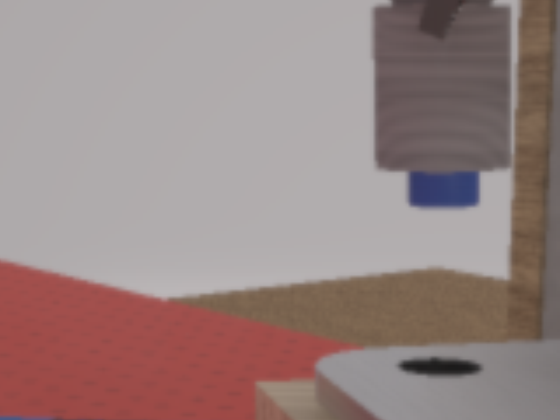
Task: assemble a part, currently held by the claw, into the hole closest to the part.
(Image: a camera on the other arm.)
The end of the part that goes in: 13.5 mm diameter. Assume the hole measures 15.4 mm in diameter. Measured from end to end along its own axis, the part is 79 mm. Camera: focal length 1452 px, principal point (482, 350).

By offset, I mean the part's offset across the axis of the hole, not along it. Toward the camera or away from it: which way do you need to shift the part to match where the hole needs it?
Toward

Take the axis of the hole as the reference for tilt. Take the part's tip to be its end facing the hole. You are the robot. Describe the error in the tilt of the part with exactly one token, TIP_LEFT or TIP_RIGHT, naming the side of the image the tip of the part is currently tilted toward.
TIP_RIGHT
